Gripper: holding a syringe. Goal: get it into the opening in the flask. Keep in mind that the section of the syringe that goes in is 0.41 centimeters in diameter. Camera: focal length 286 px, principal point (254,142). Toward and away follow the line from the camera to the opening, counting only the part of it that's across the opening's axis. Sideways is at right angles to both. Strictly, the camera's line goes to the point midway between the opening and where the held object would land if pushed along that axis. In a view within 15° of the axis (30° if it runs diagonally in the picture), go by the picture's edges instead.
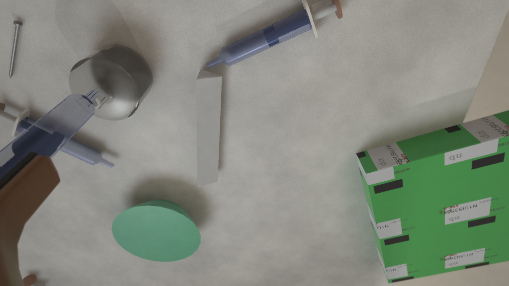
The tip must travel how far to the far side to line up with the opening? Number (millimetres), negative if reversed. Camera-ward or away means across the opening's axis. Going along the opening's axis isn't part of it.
+19.3
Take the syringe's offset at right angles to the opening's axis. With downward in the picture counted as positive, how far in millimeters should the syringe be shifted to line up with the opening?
+2.4 mm
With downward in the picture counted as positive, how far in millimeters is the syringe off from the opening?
-2.4 mm
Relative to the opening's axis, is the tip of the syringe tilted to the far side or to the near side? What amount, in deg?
0.0 deg
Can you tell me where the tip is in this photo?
(95,92)
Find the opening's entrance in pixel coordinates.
(92,102)
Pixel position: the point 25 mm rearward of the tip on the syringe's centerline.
(63,121)
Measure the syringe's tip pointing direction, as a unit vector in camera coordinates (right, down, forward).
[0.00, -0.57, 0.83]
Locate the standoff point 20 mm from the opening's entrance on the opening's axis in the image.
(72,122)
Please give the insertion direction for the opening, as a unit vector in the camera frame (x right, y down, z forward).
[0.00, -0.57, 0.83]
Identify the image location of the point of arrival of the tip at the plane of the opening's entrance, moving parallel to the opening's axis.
(111,77)
